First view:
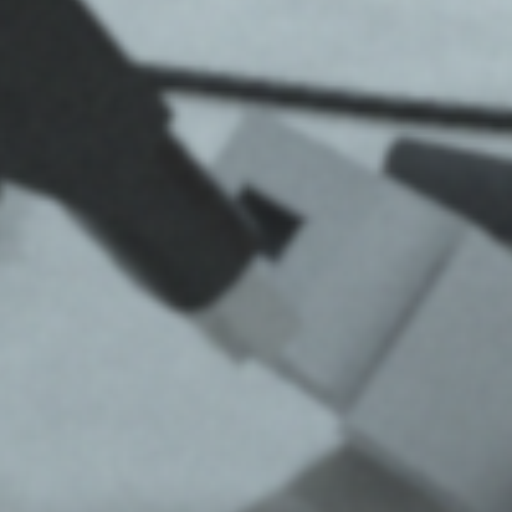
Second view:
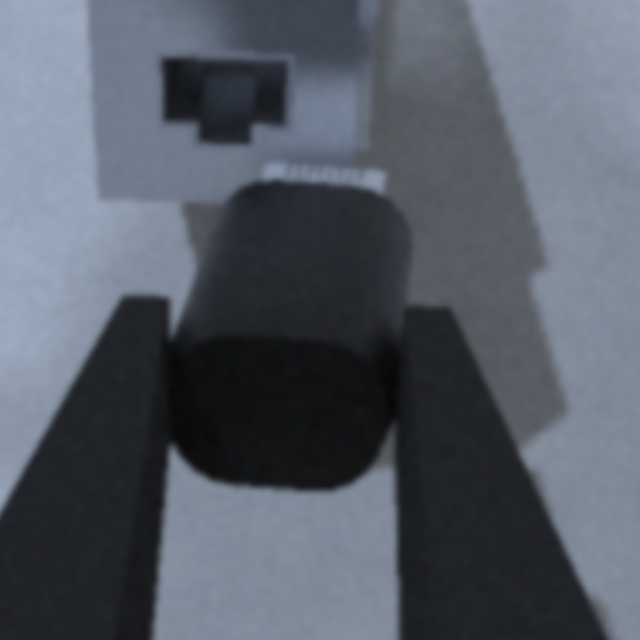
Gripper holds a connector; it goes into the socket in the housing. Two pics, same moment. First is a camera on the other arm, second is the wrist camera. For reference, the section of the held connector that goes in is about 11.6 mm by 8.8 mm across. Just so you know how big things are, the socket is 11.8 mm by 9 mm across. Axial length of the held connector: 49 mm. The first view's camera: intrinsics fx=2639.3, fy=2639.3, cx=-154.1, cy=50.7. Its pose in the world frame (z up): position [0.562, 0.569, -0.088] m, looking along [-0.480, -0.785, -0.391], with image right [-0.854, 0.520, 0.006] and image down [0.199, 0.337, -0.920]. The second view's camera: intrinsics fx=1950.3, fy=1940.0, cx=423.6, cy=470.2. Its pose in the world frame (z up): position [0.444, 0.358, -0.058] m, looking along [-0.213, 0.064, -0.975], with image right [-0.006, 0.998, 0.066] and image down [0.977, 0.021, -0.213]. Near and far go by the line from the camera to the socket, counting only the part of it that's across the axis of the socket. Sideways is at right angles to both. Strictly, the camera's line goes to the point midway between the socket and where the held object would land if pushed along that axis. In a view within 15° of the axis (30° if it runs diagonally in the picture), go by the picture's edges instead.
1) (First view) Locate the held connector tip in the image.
(258, 326)
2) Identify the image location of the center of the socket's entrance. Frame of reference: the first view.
(260, 223)
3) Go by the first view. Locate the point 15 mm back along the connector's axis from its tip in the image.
(194, 255)
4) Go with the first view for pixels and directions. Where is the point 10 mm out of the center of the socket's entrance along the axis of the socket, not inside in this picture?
(214, 189)
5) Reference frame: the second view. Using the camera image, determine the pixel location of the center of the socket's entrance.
(224, 91)
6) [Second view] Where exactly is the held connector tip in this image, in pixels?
(324, 198)
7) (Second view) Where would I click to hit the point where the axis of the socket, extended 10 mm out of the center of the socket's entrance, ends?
(219, 140)
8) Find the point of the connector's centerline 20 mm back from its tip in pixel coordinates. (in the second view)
(308, 273)
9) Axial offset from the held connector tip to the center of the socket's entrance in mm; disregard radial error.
1 mm
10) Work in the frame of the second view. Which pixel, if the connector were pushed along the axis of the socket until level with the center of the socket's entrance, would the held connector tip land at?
(324, 192)
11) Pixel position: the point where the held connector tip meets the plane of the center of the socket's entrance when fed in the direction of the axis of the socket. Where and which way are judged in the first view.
(263, 329)
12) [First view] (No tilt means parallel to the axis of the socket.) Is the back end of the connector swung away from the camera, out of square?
Yes
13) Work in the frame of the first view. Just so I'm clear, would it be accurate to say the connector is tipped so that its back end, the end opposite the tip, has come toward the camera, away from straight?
No
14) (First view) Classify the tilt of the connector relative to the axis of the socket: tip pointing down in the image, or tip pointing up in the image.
down
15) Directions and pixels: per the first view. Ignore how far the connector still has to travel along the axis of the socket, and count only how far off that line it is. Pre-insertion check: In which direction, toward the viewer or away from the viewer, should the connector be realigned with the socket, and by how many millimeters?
Away from the viewer, 10 mm
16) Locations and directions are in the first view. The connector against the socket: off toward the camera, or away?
toward the camera
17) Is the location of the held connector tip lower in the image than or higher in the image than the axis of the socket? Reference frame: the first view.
lower
